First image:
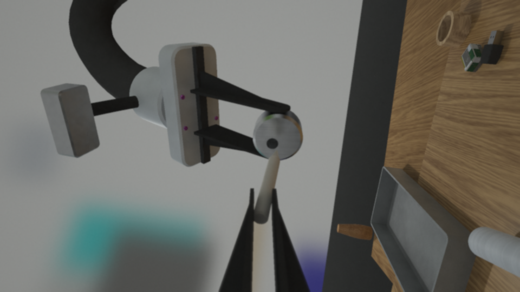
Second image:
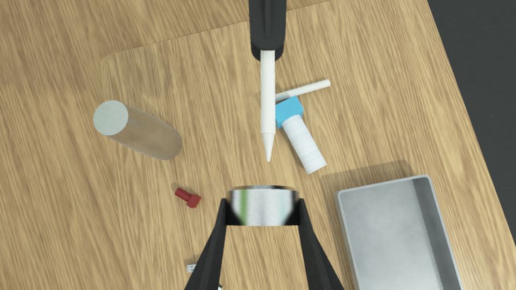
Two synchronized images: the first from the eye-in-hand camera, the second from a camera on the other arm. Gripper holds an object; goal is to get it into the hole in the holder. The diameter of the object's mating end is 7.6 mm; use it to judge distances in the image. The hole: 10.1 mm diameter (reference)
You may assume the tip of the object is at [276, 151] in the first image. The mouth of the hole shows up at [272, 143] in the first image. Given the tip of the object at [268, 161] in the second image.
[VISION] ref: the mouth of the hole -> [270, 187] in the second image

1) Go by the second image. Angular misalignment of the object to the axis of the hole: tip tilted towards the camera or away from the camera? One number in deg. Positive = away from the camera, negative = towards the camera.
5
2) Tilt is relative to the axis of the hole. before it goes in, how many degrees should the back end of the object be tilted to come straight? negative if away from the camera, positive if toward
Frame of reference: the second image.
-5°
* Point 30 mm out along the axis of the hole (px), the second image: [269, 137]
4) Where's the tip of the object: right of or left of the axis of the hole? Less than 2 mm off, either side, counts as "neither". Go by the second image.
neither
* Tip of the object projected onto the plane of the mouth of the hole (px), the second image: [268, 188]
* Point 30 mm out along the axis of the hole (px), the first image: [270, 159]
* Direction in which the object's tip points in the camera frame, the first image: [0.15, -0.40, 0.90]
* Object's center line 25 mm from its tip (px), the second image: [268, 120]
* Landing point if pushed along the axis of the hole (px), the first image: [277, 142]
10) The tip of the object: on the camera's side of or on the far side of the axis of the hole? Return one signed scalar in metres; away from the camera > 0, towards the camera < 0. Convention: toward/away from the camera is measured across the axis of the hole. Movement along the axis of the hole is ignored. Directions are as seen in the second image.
0.0040
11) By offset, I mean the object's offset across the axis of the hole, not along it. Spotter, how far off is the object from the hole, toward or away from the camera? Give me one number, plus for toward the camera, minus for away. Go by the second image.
-4.0 mm
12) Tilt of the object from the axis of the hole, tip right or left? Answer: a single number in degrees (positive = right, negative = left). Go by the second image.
0
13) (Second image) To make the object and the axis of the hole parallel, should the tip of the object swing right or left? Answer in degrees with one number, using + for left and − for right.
0
